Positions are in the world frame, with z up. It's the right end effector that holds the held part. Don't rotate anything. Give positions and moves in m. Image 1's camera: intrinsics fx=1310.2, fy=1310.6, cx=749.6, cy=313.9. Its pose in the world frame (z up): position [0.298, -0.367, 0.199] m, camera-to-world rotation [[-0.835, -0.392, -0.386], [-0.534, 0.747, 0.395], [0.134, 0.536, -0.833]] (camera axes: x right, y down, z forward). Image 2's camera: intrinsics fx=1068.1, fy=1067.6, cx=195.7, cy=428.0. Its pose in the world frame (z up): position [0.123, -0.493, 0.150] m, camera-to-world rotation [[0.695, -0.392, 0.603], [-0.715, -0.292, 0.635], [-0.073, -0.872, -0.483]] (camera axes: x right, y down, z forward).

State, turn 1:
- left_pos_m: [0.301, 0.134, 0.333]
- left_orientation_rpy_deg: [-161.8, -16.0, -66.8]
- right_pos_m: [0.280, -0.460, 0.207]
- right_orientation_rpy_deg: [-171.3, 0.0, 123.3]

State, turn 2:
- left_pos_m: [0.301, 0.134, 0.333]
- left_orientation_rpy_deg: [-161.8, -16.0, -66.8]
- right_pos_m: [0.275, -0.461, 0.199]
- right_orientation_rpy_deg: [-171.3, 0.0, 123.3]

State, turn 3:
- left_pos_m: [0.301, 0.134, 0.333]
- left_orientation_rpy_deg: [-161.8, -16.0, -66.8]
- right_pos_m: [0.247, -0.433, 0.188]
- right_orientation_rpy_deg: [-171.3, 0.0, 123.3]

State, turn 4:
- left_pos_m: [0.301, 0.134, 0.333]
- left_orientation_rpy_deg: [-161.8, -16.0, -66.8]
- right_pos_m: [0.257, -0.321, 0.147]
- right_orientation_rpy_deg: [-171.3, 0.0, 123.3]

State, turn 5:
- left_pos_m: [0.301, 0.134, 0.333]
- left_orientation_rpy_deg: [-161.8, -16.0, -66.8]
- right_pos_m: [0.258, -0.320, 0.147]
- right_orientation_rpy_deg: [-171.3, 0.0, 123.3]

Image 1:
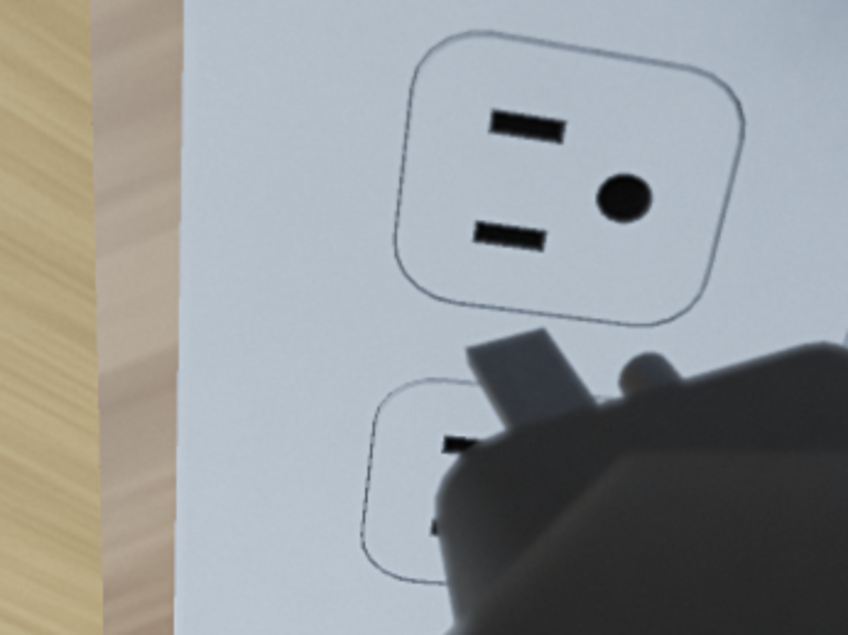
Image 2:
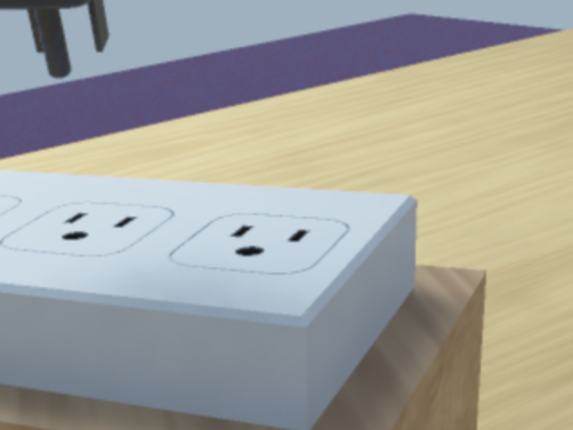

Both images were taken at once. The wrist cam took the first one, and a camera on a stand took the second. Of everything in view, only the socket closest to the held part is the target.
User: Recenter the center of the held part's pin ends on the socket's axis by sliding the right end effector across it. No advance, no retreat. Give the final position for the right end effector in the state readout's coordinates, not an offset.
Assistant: [0.258, -0.320, 0.147]

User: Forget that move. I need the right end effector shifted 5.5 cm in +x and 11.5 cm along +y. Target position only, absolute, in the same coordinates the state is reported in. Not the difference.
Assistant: [0.313, -0.205, 0.147]

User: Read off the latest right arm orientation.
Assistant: [-171.3, 0.0, 123.3]
